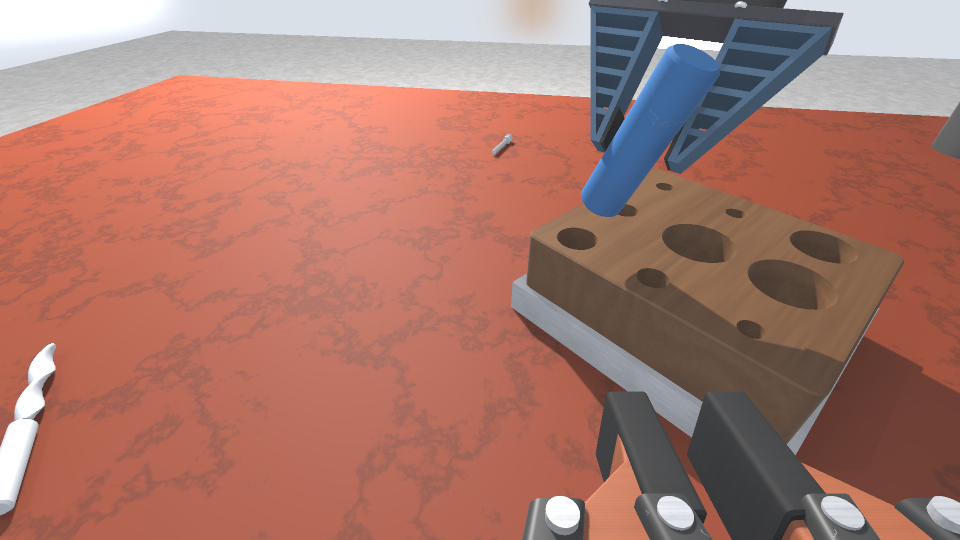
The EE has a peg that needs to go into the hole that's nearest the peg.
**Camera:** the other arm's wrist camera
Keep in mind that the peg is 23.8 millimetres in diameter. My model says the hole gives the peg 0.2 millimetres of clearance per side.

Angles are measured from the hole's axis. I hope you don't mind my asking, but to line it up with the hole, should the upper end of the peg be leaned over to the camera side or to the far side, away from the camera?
Far side
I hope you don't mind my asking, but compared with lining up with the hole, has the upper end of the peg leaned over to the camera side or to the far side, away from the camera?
Camera side
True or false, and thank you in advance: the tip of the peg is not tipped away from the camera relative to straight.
False
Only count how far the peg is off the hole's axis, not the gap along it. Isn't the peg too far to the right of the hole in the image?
Yes
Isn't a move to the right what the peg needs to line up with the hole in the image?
No
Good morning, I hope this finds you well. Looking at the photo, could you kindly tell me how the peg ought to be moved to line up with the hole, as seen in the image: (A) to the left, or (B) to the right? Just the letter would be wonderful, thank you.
A
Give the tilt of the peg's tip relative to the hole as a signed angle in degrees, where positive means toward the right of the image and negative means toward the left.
-18°
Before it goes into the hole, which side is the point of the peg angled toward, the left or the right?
It's angled toward the left.
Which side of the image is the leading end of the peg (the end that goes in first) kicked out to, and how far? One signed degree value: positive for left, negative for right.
18°
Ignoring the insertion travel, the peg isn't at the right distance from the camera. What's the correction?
Move it farther from the camera.
